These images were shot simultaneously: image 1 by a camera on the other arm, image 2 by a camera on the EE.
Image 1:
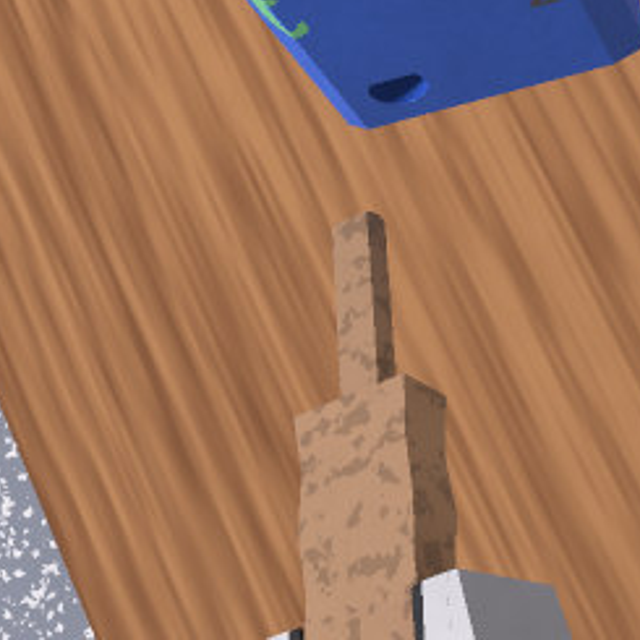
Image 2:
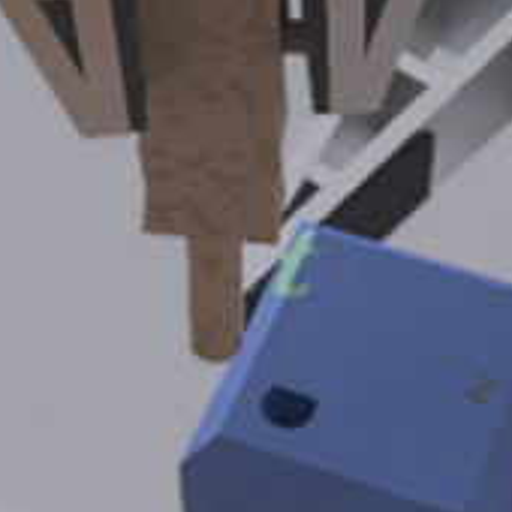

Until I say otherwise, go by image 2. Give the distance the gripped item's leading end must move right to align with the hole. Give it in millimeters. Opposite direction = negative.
5.3

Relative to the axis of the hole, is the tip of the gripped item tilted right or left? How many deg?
Left, 2°

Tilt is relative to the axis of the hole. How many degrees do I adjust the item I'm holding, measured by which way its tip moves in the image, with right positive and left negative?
2°

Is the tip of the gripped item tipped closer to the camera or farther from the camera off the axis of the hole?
Closer

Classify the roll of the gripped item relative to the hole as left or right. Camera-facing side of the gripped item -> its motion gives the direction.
Right
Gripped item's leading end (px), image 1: (358,223)
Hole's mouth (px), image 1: (397,88)
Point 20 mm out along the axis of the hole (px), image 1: (422,341)
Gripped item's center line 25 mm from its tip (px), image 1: (379,560)
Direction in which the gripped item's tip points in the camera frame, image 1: [-0.09, -0.79, 0.60]
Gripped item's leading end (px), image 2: (215,343)
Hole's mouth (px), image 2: (289,404)
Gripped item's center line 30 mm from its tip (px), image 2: (212,45)
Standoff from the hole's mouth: 8.8 mm
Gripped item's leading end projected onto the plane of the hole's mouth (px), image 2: (219,410)
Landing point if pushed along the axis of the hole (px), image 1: (350,119)

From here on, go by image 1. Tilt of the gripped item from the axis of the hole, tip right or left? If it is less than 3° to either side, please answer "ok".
ok
